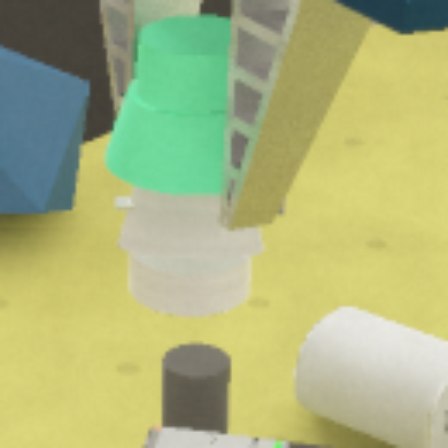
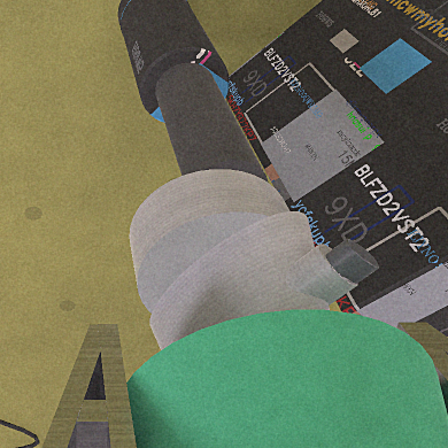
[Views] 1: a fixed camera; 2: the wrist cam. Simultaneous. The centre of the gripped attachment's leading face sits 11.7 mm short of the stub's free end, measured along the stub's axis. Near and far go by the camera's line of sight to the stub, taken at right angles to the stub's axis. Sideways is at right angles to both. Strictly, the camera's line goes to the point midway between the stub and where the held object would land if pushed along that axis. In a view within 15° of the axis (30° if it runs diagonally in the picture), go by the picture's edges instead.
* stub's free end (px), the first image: (196, 359)
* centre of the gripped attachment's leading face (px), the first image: (189, 288)
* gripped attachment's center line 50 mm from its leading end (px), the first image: (195, 40)
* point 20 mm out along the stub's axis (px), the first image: (199, 266)
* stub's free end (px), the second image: (228, 191)
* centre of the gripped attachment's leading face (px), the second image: (207, 230)
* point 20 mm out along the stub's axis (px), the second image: (268, 285)
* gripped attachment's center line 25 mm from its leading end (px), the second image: (263, 392)
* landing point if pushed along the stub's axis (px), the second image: (190, 180)
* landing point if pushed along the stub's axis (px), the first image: (188, 342)
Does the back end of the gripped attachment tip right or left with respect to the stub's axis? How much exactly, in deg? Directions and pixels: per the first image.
0.0°
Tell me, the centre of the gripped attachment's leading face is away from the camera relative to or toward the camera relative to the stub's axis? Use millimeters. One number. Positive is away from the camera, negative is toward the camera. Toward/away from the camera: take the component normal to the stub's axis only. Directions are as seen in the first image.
+6.9
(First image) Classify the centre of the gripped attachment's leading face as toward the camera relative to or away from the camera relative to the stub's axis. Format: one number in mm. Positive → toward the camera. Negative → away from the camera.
-6.9
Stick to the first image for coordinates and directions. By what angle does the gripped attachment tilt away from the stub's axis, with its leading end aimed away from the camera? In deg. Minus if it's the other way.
0.0
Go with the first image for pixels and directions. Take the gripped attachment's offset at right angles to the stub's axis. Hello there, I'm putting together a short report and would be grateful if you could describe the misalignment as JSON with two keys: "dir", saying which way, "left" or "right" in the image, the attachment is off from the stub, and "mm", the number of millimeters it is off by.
{"dir": "left", "mm": 1.7}
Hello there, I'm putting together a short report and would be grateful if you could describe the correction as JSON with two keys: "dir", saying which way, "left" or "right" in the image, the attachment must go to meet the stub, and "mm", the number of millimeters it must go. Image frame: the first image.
{"dir": "right", "mm": 1.7}
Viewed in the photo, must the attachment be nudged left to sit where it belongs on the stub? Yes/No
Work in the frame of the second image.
No
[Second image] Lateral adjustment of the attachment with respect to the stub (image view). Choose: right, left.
Right
